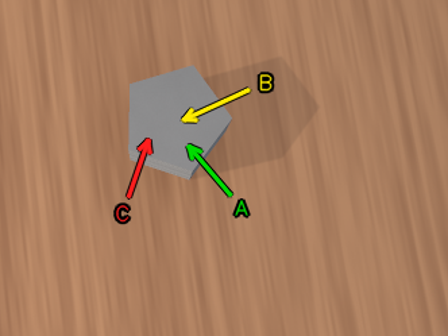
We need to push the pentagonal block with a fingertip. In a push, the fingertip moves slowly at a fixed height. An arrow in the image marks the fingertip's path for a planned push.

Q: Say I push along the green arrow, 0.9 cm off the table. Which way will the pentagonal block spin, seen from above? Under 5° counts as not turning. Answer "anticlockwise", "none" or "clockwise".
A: none
